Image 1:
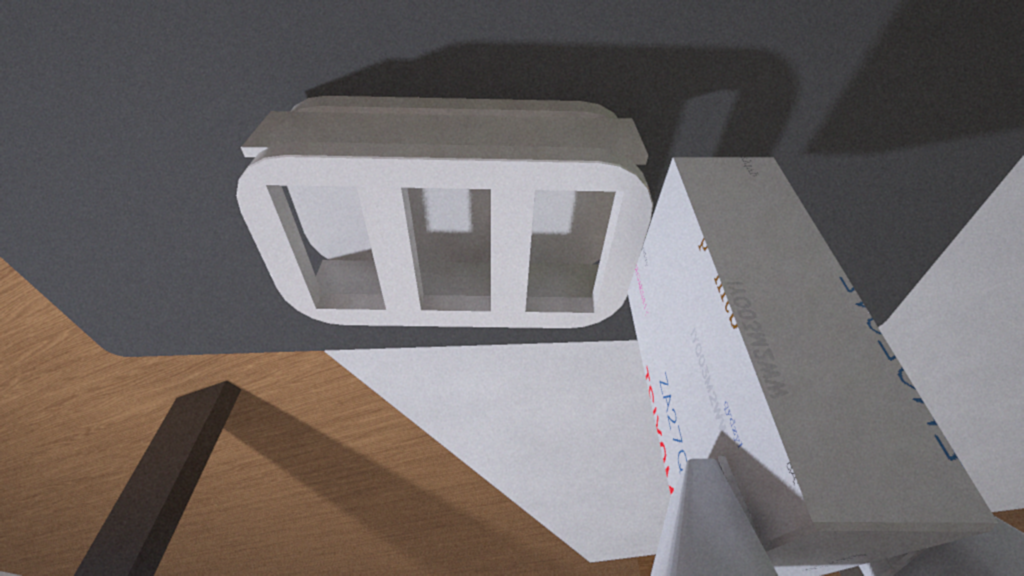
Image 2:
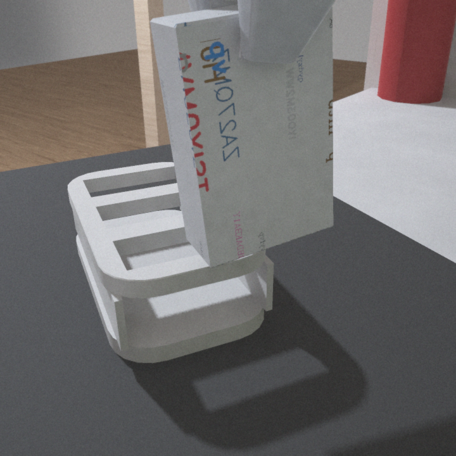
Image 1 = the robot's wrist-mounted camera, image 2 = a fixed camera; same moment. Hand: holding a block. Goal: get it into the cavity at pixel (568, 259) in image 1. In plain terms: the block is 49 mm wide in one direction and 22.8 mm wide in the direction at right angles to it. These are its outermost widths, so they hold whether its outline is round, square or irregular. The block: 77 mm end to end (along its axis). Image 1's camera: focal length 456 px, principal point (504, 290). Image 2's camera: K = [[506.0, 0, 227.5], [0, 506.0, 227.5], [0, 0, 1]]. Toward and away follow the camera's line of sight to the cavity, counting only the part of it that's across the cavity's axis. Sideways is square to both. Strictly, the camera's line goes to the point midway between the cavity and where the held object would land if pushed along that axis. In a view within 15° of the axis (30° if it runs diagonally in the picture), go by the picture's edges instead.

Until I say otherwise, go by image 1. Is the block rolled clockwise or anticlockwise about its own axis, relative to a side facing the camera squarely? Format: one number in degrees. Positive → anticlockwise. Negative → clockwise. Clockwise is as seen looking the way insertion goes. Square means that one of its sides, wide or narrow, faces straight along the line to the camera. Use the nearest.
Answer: -30
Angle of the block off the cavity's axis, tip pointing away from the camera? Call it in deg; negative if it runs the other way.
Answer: -5
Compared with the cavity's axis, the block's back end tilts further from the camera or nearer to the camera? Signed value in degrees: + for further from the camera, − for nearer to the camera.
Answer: 5
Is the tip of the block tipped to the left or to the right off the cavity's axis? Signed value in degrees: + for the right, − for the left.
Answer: 2
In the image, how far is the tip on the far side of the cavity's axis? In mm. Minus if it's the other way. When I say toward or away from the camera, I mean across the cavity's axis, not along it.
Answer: -8.3
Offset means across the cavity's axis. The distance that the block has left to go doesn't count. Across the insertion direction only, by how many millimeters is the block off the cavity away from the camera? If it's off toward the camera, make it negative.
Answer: -8.3 mm
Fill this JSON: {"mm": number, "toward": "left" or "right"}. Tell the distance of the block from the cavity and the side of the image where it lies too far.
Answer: {"mm": 34.7, "toward": "right"}
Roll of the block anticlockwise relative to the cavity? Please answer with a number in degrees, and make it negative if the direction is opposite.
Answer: 1
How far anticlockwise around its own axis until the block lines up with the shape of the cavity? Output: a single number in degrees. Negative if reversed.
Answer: -1
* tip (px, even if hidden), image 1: (688, 232)
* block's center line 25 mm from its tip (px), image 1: (714, 307)
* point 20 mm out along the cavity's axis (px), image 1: (575, 304)
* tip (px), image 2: (259, 234)
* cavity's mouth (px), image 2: (181, 242)
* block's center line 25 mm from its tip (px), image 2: (254, 171)
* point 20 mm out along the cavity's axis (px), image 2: (178, 197)
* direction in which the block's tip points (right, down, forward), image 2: [0.10, 0.87, 0.49]
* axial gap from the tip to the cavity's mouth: 12.7 mm
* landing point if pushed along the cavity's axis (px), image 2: (258, 263)
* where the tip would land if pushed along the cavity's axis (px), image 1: (676, 205)
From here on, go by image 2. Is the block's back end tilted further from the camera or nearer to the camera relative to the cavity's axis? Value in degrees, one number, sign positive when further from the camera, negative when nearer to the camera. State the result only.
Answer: -2
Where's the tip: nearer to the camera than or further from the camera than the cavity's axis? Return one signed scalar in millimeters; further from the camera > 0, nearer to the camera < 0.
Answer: -18.6
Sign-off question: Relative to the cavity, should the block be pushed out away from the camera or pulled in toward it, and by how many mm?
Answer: Out away from the camera, 18.6 mm
